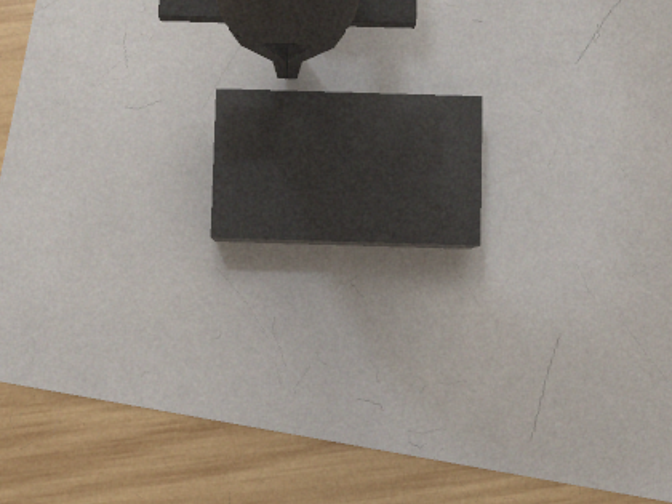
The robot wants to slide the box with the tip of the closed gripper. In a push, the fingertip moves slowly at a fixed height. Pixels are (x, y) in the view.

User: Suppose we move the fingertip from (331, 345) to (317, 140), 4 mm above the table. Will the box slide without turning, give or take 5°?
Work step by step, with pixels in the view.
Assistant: In the view, it goes mostly up.
The center of mass is at (345, 170).
The push's line passes left of the center of mass.
Pushing up, left of the center of mass, turns it clockwise.
Answer: No
